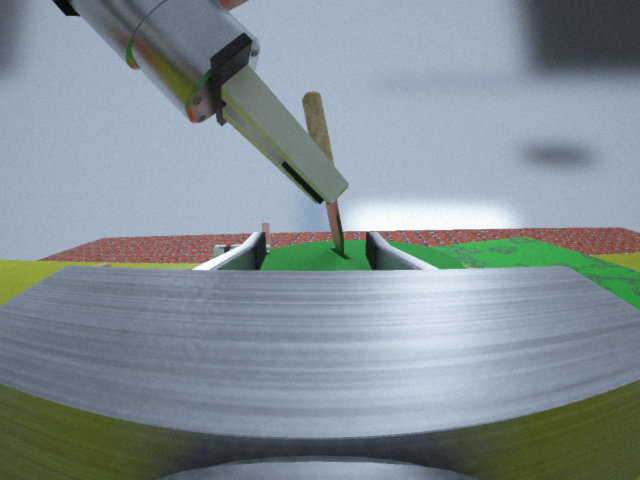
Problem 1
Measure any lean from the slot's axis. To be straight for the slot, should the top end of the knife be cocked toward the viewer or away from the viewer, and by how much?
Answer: Toward the viewer, 4°
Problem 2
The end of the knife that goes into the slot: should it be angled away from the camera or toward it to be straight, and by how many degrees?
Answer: Away from the camera, 4°
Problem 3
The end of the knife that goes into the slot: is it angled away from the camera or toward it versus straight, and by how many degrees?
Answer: Toward the camera, 4°
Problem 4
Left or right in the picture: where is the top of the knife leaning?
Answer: Left
